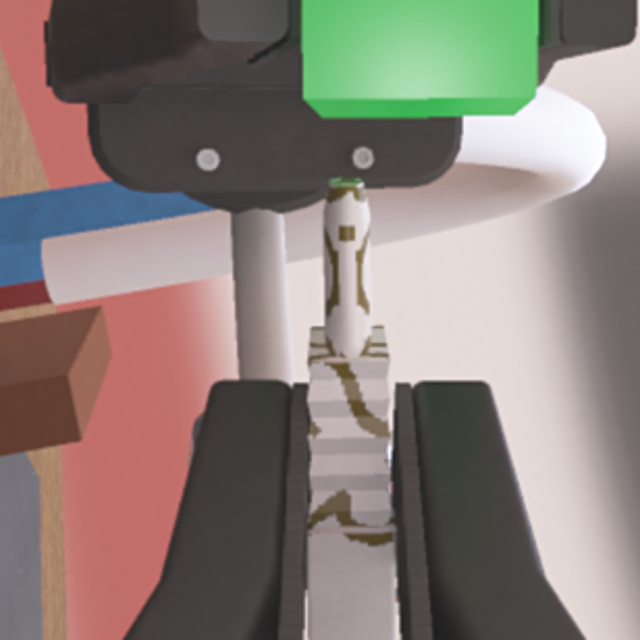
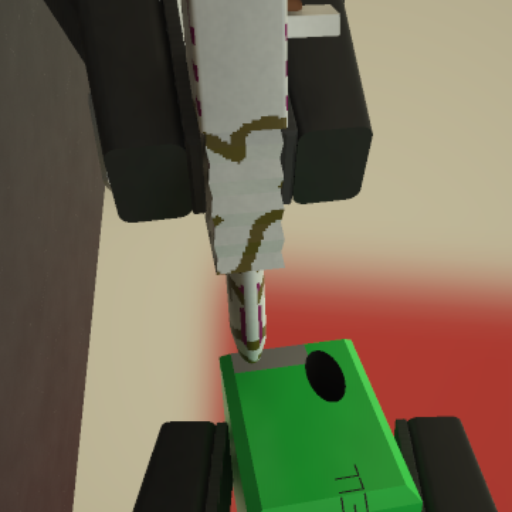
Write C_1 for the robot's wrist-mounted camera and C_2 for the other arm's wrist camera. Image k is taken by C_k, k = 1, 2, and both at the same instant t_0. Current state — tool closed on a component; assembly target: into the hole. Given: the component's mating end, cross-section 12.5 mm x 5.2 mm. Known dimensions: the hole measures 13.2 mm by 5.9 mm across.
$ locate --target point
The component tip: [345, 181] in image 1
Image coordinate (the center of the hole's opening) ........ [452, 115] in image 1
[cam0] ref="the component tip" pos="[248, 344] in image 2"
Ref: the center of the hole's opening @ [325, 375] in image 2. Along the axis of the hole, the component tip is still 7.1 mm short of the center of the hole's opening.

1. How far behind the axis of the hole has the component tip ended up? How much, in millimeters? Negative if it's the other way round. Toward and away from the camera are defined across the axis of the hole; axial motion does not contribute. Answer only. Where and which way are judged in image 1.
-2.0
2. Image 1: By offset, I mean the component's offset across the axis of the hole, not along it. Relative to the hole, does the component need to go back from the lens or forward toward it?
Back from the lens, 2.0 mm.
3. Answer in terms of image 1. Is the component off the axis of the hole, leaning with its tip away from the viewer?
No
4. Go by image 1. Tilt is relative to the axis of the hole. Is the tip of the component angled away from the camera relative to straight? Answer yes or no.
no
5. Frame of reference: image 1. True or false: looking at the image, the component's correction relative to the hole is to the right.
True
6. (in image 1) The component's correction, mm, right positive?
11.7 mm
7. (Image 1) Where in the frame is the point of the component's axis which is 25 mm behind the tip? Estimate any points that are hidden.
[348, 400]
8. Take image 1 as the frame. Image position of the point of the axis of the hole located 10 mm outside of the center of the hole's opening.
[451, 206]
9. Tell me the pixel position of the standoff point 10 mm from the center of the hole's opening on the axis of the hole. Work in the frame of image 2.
[326, 324]
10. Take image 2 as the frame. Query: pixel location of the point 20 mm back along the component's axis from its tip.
[242, 229]
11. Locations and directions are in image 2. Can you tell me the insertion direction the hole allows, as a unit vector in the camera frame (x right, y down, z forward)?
[-0.01, 0.81, 0.59]
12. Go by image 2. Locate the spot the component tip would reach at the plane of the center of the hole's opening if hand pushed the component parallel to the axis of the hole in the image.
[250, 380]
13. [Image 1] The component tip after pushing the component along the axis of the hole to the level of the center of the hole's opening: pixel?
[345, 116]
